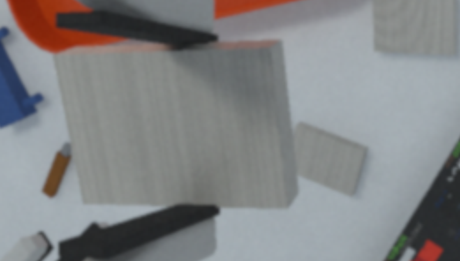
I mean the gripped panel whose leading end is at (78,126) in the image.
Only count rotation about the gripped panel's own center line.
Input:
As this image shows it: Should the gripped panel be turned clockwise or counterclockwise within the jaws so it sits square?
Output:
Clockwise
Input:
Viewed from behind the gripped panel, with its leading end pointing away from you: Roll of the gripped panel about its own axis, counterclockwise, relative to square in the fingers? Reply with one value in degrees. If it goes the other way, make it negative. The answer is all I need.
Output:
16
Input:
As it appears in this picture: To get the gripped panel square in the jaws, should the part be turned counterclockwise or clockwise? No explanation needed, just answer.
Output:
Clockwise
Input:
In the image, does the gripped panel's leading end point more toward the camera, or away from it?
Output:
Away
